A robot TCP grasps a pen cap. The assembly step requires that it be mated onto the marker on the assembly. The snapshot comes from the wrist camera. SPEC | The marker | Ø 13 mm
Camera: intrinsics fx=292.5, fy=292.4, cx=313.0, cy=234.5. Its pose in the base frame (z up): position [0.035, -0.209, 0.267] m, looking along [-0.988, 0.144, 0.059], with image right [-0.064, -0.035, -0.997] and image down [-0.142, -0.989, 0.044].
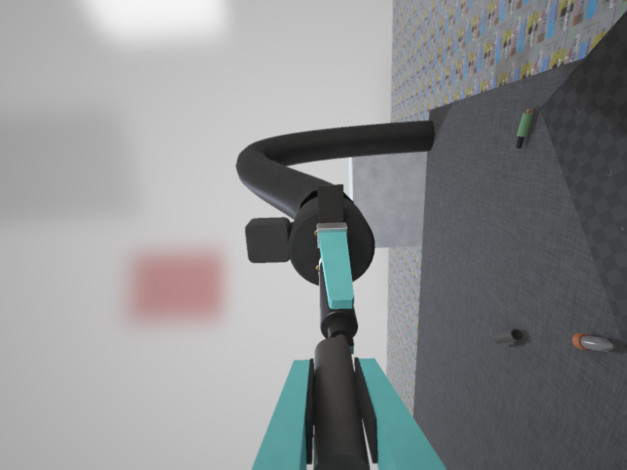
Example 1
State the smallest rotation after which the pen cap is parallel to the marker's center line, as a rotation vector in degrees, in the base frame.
[0, 0, 0]
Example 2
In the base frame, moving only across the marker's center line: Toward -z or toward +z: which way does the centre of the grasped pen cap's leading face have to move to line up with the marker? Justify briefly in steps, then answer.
Move to the right ≈ 4.4 mm, along [-0.01, 0.06, -1.00]
Move further from the camera ≈ 0.2 mm, along [-0.43, -0.90, -0.05]
z: 4.4 × -1.0 + 0.2 × -0.05 = -4.4 mm
Final answer: -z
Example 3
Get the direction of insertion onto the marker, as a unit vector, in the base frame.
[-0.90, 0.43, 0.03]
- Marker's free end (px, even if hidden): x=341, y=349
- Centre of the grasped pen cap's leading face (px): x=332, y=352
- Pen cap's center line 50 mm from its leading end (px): x=341, y=462
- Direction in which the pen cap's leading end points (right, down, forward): [0.01, -0.30, 0.95]
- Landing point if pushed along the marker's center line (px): x=332, y=349
